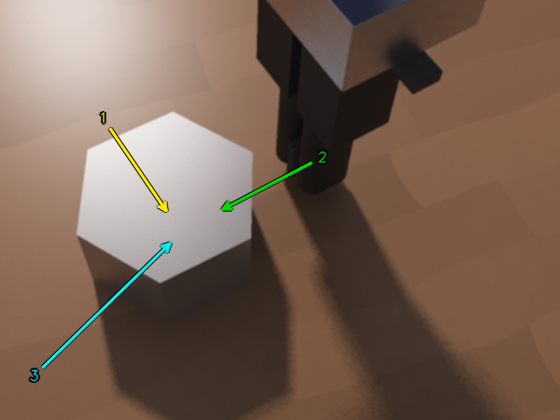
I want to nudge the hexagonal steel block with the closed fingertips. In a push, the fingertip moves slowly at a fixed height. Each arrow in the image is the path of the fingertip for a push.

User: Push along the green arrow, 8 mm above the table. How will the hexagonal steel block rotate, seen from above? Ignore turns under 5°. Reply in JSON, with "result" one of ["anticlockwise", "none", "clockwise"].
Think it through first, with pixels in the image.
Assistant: The push goes from [310, 163] to [223, 209].
In the image, it goes mostly left.
The center of mass is at [170, 218]. Projected to the push's height, it's at [172, 234].
The push's line passes through the center of mass.
Pushing left, through the center of mass, slides it with almost no turn.
Answer: {"result": "none"}
